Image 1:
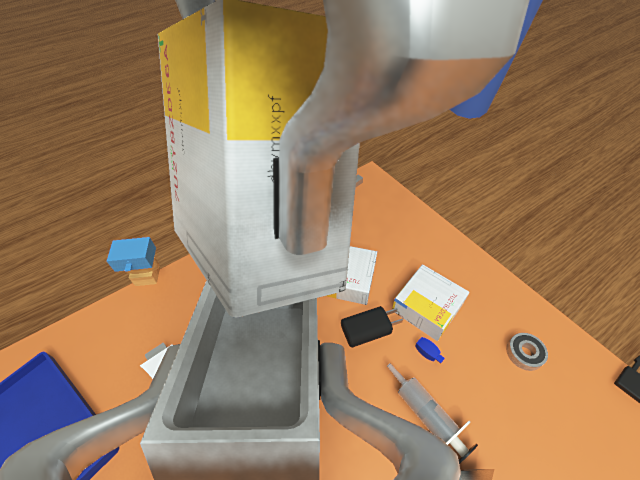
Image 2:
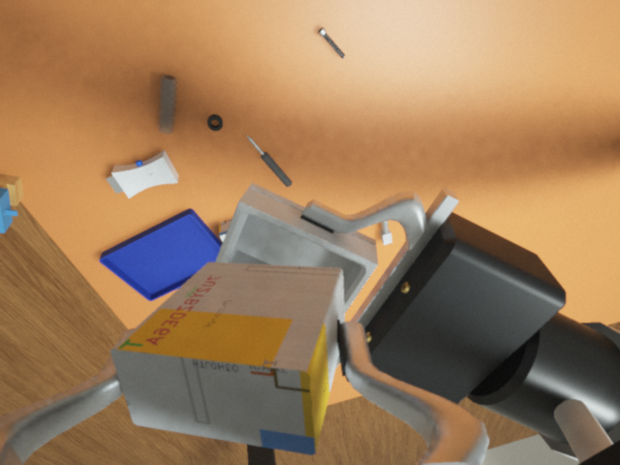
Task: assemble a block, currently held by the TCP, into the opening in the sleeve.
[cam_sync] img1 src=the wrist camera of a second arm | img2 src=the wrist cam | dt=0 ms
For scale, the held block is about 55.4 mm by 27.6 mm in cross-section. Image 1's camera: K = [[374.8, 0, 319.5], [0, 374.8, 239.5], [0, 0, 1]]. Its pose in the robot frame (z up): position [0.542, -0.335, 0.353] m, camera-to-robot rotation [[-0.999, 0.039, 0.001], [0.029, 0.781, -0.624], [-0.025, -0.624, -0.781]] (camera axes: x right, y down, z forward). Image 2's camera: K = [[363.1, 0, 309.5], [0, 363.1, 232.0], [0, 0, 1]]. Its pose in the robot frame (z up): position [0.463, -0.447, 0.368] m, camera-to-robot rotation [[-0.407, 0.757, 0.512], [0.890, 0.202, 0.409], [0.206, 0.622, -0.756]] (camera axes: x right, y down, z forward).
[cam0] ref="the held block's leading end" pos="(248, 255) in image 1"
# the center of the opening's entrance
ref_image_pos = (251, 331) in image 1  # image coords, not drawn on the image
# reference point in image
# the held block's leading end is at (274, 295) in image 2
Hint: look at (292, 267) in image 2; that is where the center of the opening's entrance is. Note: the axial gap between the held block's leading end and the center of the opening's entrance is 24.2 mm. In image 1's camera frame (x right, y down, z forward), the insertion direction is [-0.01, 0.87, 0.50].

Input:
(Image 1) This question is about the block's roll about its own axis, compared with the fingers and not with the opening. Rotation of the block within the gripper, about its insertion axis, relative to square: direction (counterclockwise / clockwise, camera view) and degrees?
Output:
counterclockwise, 3.7°

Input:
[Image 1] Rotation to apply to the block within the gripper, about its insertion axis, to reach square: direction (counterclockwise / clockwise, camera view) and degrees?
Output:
clockwise, 3.7°

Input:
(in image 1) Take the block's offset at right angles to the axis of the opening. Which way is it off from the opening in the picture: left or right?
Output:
Right

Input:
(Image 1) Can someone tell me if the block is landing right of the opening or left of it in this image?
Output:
It's landing right of it.

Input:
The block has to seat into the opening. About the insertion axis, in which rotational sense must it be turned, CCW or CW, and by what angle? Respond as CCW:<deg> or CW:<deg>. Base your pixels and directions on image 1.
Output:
CW:29.4

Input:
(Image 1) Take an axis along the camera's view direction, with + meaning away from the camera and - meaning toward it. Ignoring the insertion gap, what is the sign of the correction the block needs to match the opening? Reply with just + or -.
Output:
-

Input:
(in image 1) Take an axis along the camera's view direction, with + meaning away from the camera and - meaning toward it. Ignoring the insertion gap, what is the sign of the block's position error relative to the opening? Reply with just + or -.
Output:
+

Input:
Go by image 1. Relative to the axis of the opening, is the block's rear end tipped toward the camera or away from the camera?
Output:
away

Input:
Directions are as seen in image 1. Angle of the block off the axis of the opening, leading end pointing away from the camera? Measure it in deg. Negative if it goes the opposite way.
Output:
-8.0
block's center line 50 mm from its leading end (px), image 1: (245, 48)
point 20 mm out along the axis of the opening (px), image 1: (245, 275)
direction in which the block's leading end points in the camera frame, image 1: [-0.06, 0.93, 0.36]
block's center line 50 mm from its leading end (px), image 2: (216, 391)
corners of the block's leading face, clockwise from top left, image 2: (206, 261), (342, 267), (345, 331), (216, 319)
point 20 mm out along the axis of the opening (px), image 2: (284, 294)
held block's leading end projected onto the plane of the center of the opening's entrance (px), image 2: (285, 262)
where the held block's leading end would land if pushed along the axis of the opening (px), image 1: (254, 322)
